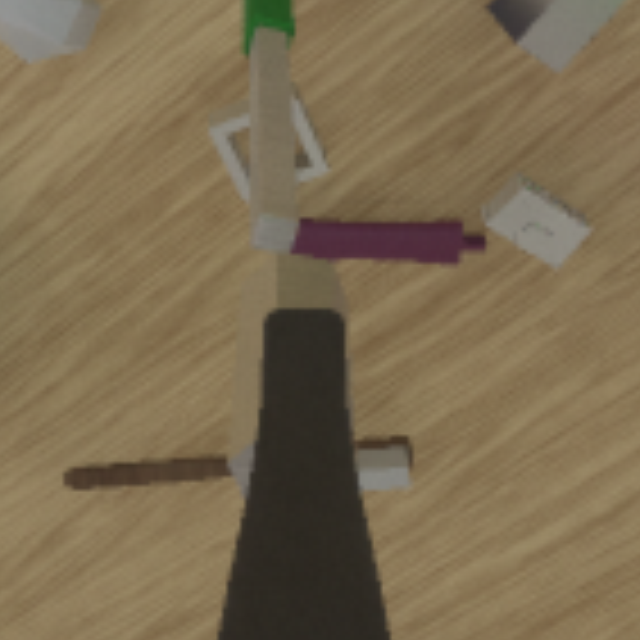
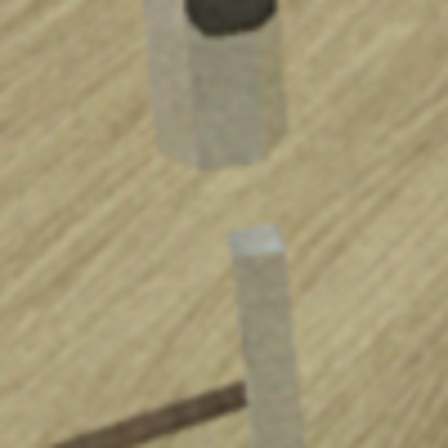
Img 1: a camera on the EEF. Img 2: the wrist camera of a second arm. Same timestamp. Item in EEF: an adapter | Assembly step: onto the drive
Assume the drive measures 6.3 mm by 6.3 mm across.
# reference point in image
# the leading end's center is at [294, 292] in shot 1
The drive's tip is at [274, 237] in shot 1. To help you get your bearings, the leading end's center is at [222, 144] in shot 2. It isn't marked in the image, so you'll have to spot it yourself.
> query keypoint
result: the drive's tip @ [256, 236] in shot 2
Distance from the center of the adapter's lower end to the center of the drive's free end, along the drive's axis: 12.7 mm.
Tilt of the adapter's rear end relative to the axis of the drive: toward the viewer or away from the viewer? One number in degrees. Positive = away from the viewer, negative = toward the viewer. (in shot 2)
1.1
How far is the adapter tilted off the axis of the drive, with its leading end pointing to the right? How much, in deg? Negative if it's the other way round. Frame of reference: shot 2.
-2.0
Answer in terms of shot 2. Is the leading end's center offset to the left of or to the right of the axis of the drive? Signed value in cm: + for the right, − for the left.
-0.3
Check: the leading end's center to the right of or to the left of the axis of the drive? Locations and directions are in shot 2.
Left
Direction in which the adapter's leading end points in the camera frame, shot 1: [0.00, -0.46, 0.89]
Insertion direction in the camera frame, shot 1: [-0.04, -0.46, 0.89]
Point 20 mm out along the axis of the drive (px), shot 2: [239, 84]
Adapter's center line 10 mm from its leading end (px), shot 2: [216, 65]
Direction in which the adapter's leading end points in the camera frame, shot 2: [0.05, 0.88, 0.47]
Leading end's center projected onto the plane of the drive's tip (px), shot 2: [233, 239]
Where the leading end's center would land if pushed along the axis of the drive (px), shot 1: [292, 241]
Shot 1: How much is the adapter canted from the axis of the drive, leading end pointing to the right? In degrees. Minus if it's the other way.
2.2
